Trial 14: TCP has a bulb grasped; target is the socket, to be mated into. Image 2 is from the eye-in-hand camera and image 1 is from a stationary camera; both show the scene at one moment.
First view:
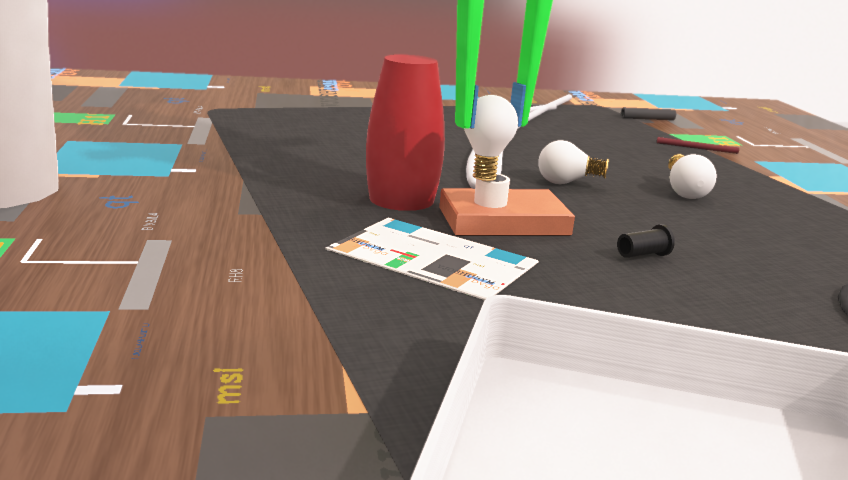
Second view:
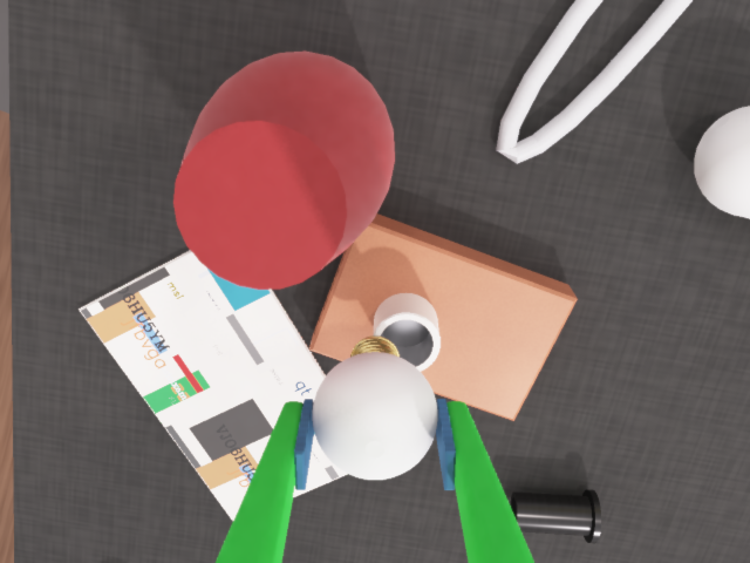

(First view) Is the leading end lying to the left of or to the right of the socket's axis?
Left

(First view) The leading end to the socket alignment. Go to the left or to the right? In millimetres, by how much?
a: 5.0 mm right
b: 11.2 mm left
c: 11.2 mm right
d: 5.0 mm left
a

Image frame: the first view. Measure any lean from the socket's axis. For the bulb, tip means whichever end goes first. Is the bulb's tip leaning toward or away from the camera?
It's leaning toward the camera.

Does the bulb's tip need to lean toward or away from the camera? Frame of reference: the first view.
It needs to lean away from the camera.

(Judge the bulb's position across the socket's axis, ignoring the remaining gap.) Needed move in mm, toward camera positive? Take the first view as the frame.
-7.9 mm

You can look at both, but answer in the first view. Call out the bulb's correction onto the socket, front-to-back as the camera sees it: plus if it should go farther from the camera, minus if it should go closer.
+7.9 mm
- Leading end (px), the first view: (484, 177)
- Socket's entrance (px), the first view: (493, 177)
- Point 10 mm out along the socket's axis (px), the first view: (494, 160)
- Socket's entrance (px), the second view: (406, 344)
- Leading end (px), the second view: (374, 357)
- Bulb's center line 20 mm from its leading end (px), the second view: (374, 391)
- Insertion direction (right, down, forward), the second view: [0.03, -0.36, 0.93]
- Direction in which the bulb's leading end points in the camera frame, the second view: [0.00, -0.33, 0.94]
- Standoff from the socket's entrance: 1.8 mm
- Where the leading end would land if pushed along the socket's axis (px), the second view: (375, 354)
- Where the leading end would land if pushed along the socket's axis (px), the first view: (483, 180)
